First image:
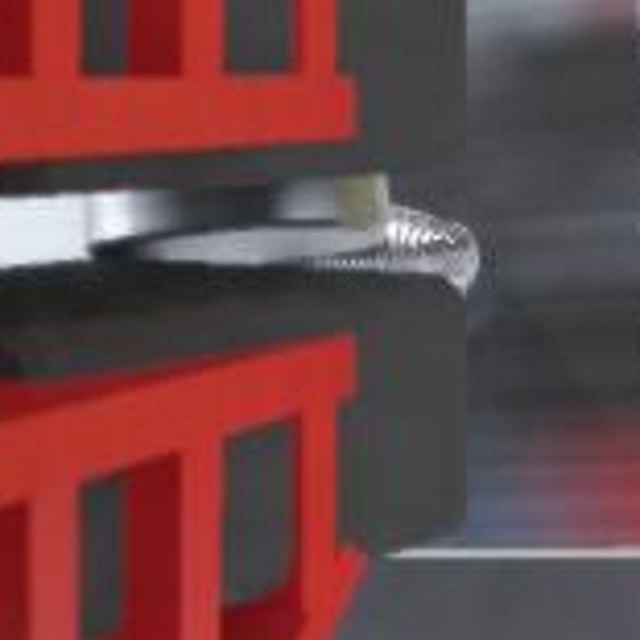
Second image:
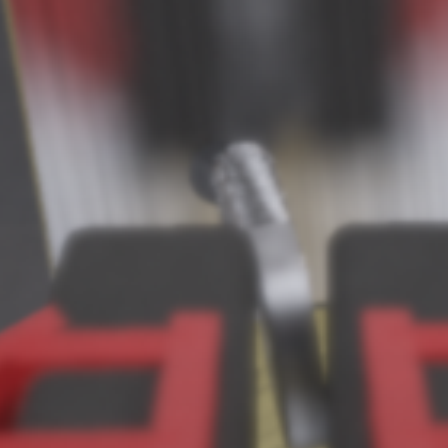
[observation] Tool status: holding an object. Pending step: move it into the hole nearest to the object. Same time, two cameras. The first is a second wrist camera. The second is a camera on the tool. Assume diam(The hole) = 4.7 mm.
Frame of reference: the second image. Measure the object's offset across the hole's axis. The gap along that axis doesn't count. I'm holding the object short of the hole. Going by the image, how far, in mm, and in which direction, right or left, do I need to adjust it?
1 mm, left
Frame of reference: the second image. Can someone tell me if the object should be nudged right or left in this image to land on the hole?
It should be nudged left.
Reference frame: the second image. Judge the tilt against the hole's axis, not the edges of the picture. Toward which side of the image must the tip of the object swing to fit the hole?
Right
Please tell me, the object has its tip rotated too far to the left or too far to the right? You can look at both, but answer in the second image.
Too far to the left.
